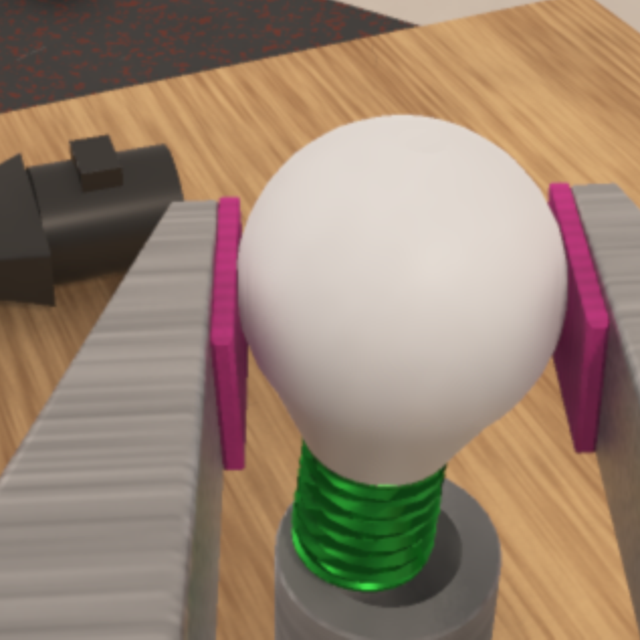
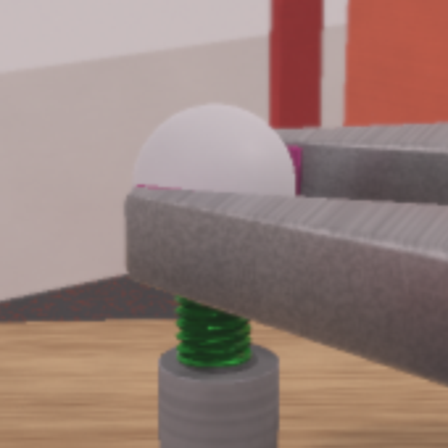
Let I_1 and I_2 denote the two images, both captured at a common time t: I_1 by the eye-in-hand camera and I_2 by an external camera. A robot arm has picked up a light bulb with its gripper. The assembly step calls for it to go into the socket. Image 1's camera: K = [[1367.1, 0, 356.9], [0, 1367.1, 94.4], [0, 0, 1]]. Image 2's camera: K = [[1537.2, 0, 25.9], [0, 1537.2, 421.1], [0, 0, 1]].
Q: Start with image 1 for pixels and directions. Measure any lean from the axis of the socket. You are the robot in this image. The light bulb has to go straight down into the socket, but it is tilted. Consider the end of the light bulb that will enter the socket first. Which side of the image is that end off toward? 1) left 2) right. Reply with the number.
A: 1
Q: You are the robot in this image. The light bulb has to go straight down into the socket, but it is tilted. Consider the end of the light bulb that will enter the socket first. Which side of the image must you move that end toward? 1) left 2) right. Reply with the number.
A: 2
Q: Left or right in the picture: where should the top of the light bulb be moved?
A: Left
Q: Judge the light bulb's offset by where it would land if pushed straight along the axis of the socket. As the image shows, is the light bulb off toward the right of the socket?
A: No
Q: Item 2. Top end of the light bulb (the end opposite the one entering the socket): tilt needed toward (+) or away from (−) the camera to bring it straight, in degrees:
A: 3°
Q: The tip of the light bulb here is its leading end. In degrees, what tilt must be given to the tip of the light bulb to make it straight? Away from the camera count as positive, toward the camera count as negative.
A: +3°
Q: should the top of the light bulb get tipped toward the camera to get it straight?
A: yes
